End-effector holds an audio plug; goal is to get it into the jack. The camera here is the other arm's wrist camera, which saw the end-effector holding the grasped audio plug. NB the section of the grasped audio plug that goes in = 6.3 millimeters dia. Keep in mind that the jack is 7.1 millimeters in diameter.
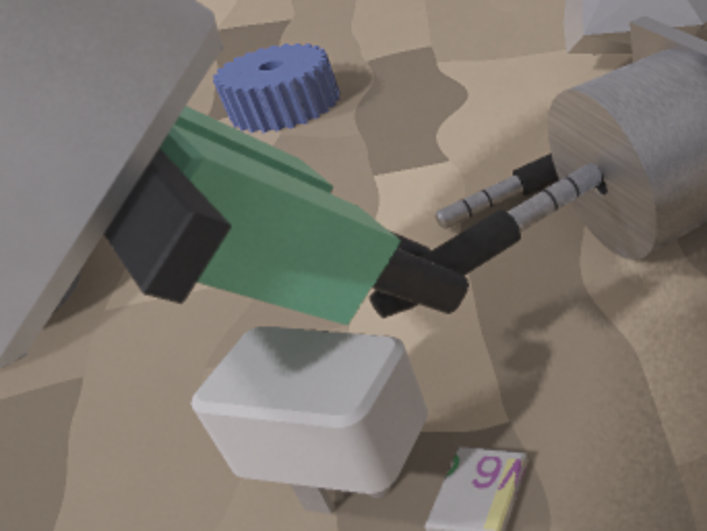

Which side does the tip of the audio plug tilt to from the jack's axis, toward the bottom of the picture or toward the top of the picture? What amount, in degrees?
Up, 5°
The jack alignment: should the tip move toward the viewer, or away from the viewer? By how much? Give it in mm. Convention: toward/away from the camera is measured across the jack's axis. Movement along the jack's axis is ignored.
Away, 2.2 mm
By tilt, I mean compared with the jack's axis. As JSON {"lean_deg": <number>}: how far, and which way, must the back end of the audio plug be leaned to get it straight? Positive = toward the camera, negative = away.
{"lean_deg": -3}
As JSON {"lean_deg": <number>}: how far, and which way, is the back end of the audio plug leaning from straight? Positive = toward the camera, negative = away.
{"lean_deg": 3}
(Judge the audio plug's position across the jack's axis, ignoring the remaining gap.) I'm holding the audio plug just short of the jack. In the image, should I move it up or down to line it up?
down
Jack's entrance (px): (599, 183)
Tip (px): (596, 171)
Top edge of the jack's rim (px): (594, 171)
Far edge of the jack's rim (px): (594, 185)
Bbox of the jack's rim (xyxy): [592, 171, 607, 194]
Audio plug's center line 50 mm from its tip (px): (443, 266)
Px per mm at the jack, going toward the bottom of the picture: 3.6
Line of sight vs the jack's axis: 64°
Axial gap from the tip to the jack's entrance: 0.4 mm
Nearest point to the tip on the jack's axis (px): (598, 183)
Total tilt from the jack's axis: 6°
